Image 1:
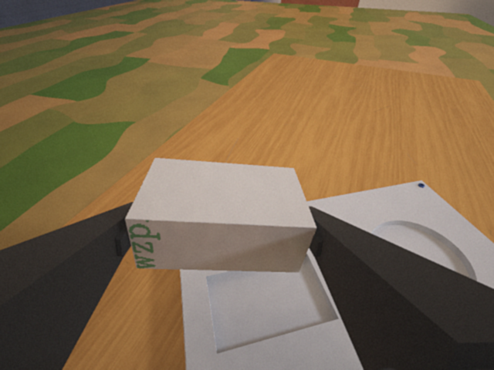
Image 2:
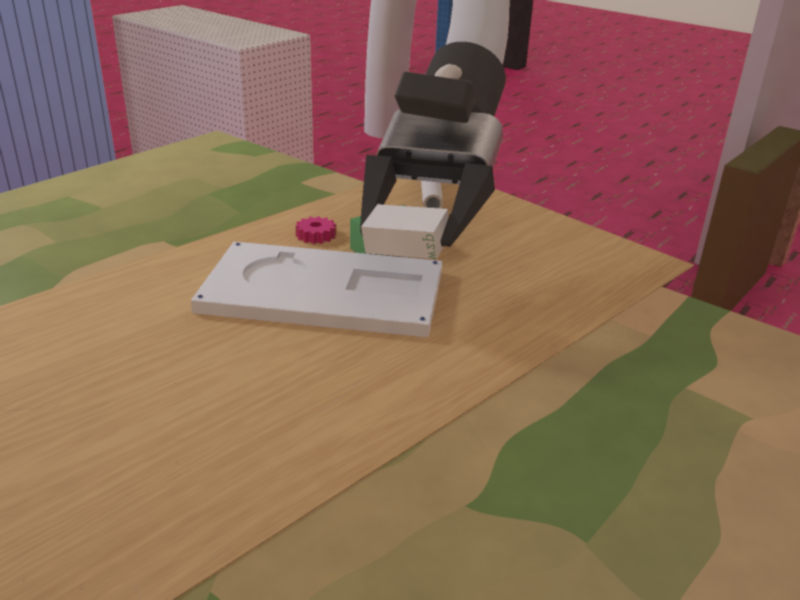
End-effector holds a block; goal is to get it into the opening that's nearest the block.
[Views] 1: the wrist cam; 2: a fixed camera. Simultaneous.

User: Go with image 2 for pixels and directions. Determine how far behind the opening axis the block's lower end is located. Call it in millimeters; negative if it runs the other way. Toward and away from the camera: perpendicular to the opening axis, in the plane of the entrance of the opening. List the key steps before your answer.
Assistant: Image 2: leading end at [407, 244], opening at [384, 282]
Image 1: leading end at [221, 233], opening at [268, 296]
Let g be the gap along the axis, d the offset away from image 2's camera, and s the offset to the right in image 2
s ≈ 16.8 mm
In image 2 it looks 28.5 mm out along the axis: 0.87 g + 0.49 d - 0.01 s = 28.5
In image 1 it looks 18.3 mm out along the axis: 0.4 g - 0.75 d - 0.52 s = 18.3
Solving: g = 41.0 mm, d = -14.2 mm
So: -14.2
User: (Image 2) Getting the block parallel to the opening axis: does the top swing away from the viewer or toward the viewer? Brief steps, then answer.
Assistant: Leading end at [407, 244]
20 mm back along its center line: [405, 220]
If it were straight, that would be at [408, 219]
The difference has a component of 0.8 px toward the viewer
At about 0.58 px/mm, that's 0.8 / 0.58 = 1.4 mm
Its top leans asin(1.4 / 20) = 4° that way, so its leading end points away from the viewer
So: away
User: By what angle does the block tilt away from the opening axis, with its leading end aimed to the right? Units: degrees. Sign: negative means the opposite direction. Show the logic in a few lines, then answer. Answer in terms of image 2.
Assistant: Leading end at [407, 244]
20 mm back along its center line: [405, 220]
If it were straight, that would be at [408, 219]
The difference has a component of 3.9 px to the left
At about 1.37 px/mm, that's 3.9 / 1.37 = 2.8 mm
Its top leans asin(2.8 / 20) = 8° that way, so its leading end points to the right
So: 8
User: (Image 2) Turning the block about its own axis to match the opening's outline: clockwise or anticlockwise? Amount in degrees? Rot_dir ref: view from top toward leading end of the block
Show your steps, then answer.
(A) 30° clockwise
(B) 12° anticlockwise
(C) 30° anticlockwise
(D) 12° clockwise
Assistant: Across its leading end, its midline runs from [373, 241] to [443, 247]
Matched to the opening, that would run from [371, 245] to [444, 243]
So it's rolled about 12° clockwise
So: B
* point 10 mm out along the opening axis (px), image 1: [270, 287]
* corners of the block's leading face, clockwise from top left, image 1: [159, 202], [282, 209], [298, 272], [136, 268]
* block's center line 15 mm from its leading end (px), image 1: [224, 205]
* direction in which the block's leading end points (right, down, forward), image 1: [-0.12, 0.80, 0.58]
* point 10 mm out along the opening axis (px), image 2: [385, 271]
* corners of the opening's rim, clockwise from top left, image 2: [353, 268], [422, 275], [417, 296], [345, 289]
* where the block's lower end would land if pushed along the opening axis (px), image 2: [406, 291]
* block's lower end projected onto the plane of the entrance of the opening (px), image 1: [226, 282]
